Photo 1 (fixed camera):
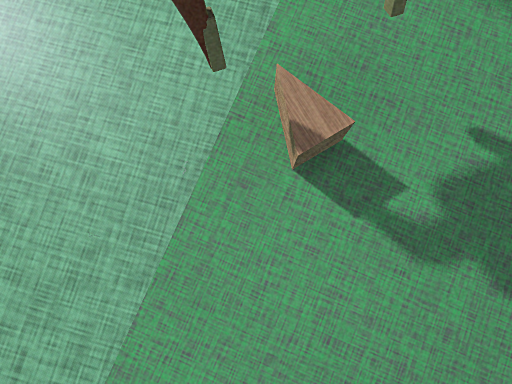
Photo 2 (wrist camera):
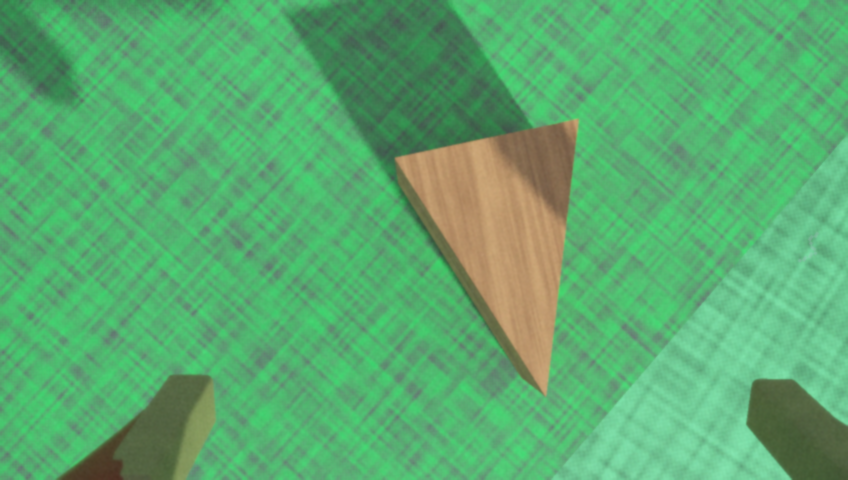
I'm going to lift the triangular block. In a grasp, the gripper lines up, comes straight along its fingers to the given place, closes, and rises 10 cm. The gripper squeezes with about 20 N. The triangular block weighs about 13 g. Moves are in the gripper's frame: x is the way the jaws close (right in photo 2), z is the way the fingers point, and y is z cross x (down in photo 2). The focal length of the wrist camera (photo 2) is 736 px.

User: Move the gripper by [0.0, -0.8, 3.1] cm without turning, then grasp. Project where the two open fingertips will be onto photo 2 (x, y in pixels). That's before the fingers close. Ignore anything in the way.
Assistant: [254, 278] and [677, 281]

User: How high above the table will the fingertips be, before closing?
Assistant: 2.1 cm

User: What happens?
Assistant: It's held firmly, and lifts cleanly.

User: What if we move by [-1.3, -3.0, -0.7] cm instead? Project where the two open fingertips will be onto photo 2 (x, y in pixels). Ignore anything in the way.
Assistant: [81, 206] and [702, 212]
